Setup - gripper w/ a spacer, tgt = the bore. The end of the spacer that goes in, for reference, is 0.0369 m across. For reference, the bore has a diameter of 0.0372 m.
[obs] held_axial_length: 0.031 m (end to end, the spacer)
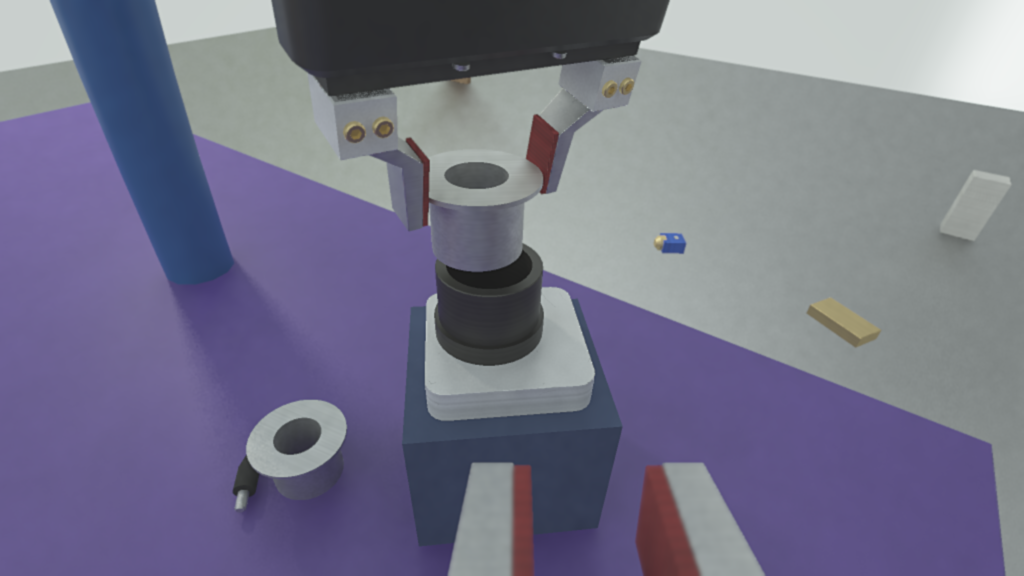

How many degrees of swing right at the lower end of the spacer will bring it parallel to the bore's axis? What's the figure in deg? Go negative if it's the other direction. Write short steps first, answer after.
Lower end at (477,245)
30 mm back along its center line: (476,177)
If it were straight, that would be at (476,177)
The difference has a component of 0.3 px right
At about 2.66 px/mm, that's 0.3 / 2.66 = 0.1 mm
Its tail end leans asin(0.1 / 30) = 0° that way
Answer: 0
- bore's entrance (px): (489,263)
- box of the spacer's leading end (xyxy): [432, 223, 522, 271]
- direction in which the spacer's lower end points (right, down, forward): [-0.04, 0.79, 0.61]
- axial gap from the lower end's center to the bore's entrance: 10.6 mm
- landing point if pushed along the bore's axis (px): (477,267)
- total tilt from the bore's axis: 0 degrees
